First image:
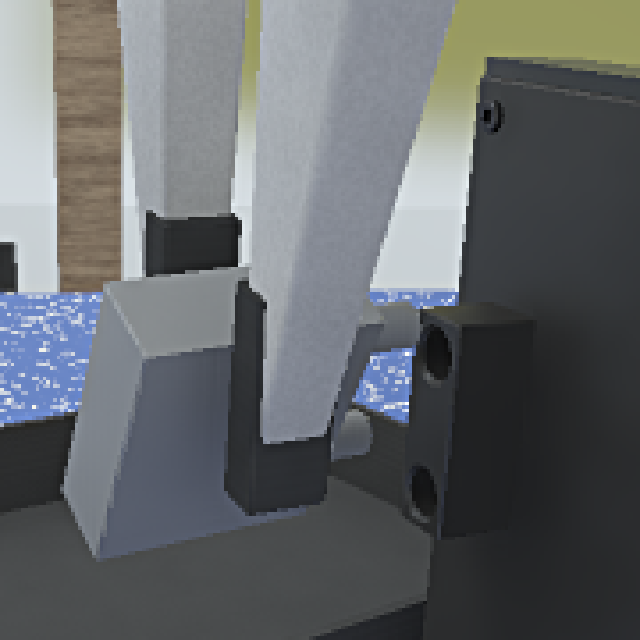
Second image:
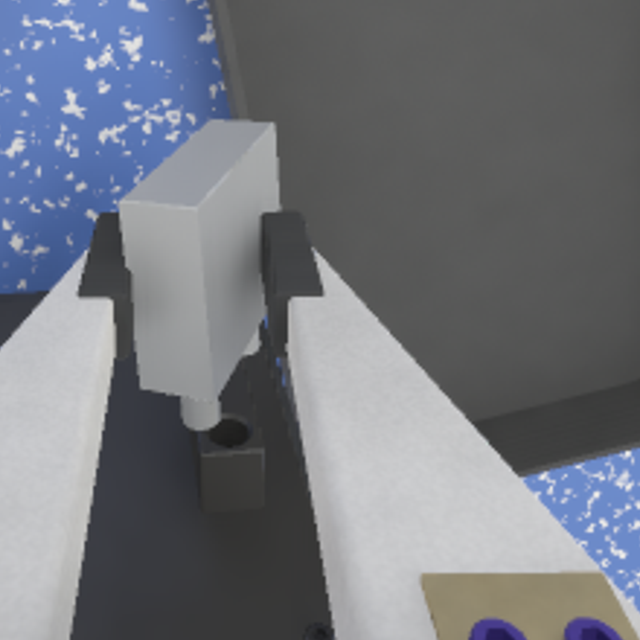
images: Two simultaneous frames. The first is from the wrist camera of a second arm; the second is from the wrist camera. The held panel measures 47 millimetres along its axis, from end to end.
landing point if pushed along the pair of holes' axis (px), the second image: (223, 419)
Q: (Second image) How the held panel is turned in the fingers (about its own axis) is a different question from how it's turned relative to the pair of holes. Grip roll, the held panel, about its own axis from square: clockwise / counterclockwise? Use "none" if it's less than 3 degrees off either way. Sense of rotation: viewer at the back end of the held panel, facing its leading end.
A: clockwise
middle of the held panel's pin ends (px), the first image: (385, 379)
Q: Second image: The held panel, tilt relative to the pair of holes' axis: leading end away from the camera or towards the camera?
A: towards
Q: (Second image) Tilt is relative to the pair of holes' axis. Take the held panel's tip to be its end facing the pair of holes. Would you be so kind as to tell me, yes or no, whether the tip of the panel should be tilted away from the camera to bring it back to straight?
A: Yes
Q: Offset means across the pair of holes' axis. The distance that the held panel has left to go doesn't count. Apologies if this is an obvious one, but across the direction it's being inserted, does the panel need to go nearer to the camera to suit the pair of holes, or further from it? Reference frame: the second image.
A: further
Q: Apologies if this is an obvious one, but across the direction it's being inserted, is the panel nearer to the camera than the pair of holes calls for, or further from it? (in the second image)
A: nearer
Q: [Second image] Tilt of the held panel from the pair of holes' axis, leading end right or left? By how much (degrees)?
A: right, 5 degrees
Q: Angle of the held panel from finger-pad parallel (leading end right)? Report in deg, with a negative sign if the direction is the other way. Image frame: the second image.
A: 4
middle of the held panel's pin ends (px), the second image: (223, 382)
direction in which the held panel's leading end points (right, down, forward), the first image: [0.86, -0.20, 0.47]
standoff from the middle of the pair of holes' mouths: 8.8 mm
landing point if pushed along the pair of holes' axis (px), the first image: (434, 374)
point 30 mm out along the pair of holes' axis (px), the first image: (254, 446)
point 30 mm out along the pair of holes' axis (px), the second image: (222, 263)
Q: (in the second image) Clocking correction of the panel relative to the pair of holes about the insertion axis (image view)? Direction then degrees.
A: CCW 28 deg
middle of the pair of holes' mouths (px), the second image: (221, 391)
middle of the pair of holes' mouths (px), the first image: (427, 425)
